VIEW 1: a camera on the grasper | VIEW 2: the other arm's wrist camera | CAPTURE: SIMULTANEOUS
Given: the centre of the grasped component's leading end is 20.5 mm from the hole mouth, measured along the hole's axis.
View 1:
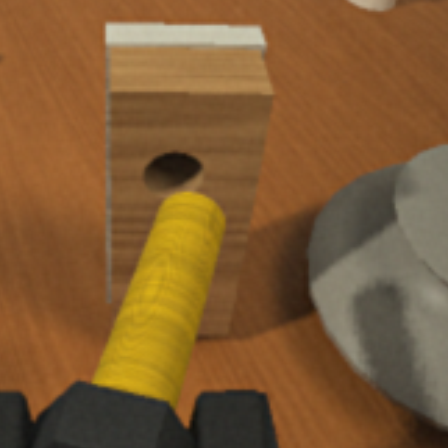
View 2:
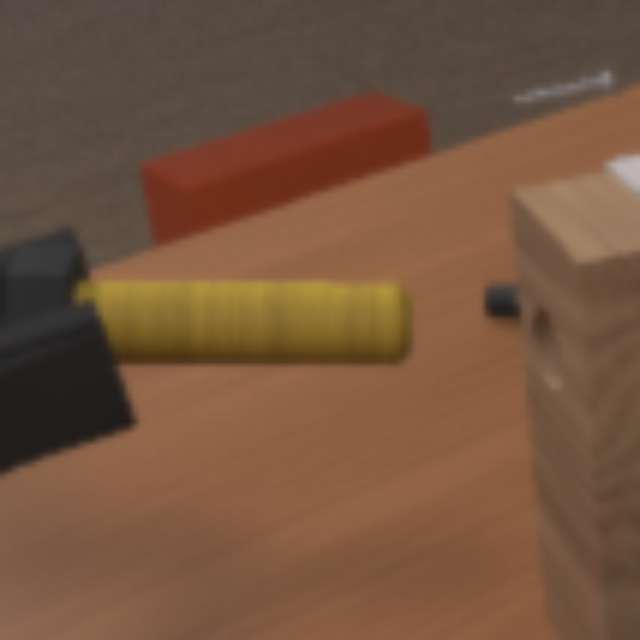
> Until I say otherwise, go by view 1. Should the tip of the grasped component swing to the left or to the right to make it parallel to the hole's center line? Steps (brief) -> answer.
Tip at [193, 214]
30 mm back along its center line: [152, 339]
If it were straight, that would be at [209, 359]
The difference has a component of 54.1 px to the left
At about 6.93 px/mm, that's 54.1 / 6.93 = 7.8 mm
Its tail end leans asin(7.8 / 30) = 15° that way, so its tip points to the right
=> Left
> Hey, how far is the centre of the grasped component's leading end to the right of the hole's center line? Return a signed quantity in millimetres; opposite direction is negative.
2.9
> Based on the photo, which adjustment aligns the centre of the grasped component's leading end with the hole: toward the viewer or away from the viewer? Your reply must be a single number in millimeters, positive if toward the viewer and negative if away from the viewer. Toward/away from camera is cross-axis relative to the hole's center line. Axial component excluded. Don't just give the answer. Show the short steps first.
View 1: tip at [193, 214], hole at [174, 175]
View 2: tip at [411, 324], hole at [547, 348]
Let g be the gap along the axis, d the offset away from view 1's camera, and s the offset to the right in view 1
s ≈ 2.9 mm
In view 1 it looks 6.9 mm out along the axis: 0.67 g + 0.75 d - 0.01 s = 6.9
In view 2 it looks 18.2 mm out along the axis: 0.96 g + 0.09 d - 0.25 s = 18.2
Solving: g = 20.6 mm, d = -9.1 mm
=> -9.1
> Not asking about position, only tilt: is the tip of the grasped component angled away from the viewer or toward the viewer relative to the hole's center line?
Away
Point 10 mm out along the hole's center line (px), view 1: [177, 210]
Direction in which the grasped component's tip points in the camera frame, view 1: [0.28, -0.61, 0.75]
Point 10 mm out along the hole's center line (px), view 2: [483, 362]
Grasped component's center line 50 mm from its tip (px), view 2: [58, 322]
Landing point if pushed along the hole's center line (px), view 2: [546, 295]
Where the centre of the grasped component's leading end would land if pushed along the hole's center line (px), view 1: [184, 140]
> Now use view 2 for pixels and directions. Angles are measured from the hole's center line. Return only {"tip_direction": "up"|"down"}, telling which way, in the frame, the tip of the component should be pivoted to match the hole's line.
{"tip_direction": "up"}
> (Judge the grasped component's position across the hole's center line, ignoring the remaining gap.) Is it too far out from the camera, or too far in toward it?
Too far in toward the camera, 5.5 mm.
